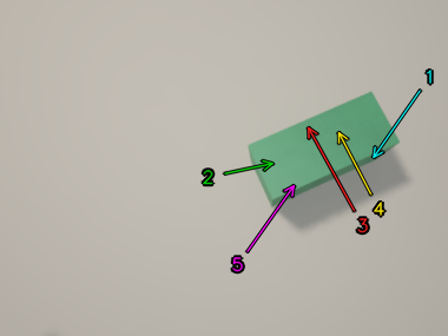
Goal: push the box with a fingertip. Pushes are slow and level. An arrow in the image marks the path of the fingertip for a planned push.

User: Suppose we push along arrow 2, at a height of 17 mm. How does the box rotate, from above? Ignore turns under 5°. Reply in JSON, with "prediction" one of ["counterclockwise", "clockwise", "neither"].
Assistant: {"prediction": "neither"}
